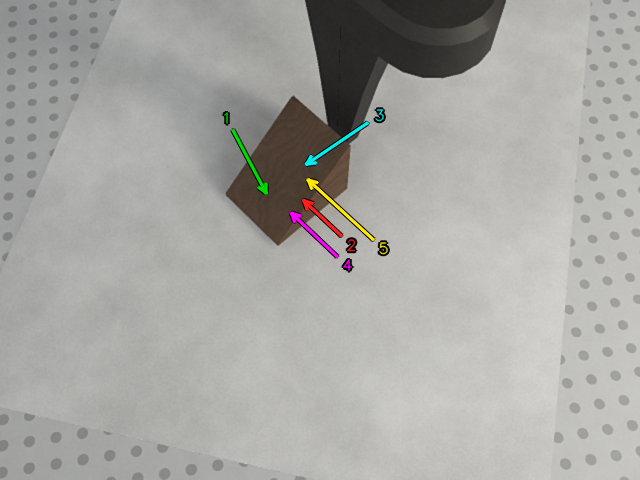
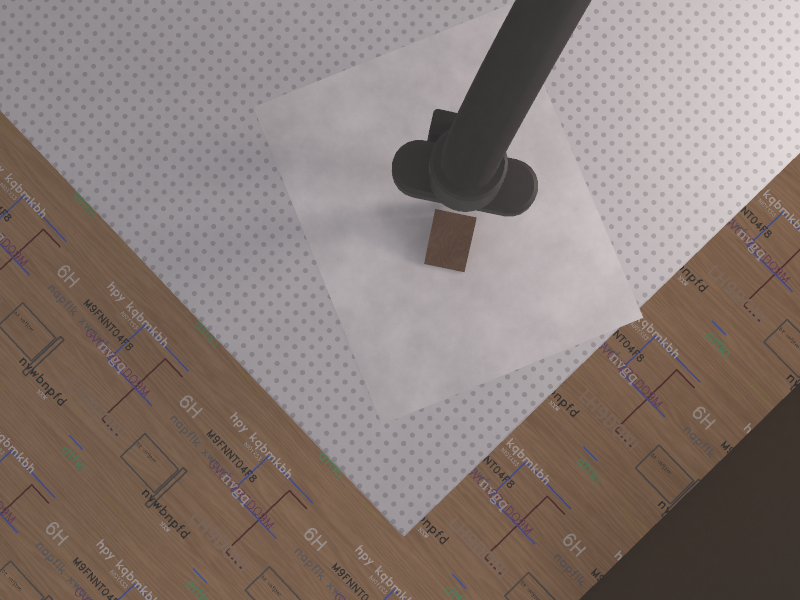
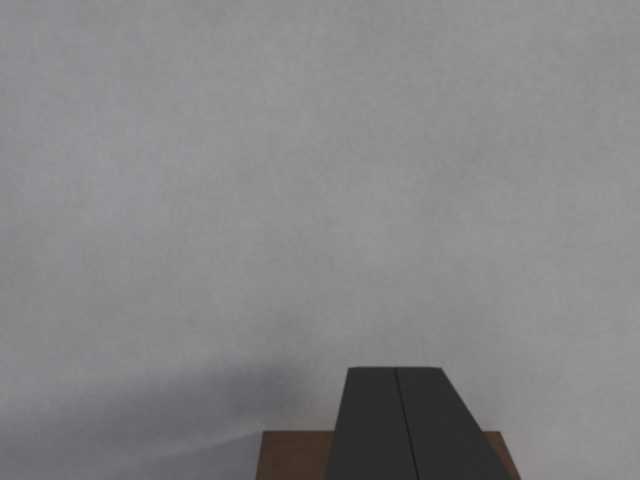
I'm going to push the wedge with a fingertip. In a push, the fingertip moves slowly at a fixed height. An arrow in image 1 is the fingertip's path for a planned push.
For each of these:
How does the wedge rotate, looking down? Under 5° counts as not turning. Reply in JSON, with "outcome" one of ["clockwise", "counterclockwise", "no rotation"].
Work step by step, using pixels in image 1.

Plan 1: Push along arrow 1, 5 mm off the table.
Center of mass: (296, 169)
Path: (233, 130) to (266, 192)
Looking along the push, its line passes 20 mm right of the center of mass.
Pushing on the right turns it counterclockwise.
Answer: {"outcome": "counterclockwise"}
